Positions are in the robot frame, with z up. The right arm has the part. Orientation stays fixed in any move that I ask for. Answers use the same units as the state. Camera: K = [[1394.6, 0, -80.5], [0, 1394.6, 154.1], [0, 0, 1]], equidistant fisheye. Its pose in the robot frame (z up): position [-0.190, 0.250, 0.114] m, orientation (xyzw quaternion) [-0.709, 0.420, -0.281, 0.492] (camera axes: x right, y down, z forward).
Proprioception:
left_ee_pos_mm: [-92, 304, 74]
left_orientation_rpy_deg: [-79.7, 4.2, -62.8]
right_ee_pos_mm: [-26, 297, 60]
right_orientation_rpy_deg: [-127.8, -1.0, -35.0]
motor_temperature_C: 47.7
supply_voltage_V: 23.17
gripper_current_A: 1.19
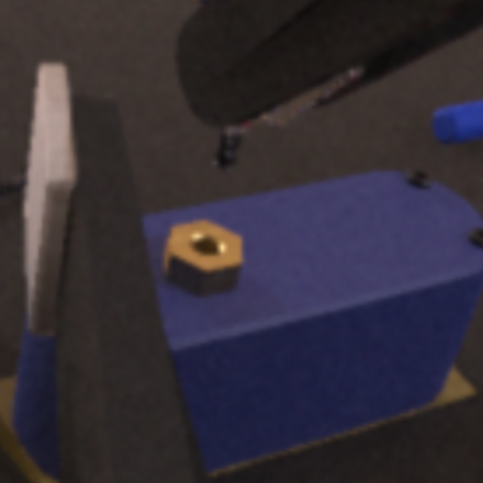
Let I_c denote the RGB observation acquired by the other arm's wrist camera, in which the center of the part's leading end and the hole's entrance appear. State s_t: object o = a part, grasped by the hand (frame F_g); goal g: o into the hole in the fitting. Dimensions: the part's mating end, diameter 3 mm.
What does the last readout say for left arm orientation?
[-79.7, 4.2, -62.8]
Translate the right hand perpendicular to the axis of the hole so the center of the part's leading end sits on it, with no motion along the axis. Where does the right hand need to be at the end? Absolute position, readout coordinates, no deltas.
[-26, 297, 60]
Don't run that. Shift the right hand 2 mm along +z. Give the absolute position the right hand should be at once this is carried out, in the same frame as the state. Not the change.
[-26, 297, 62]
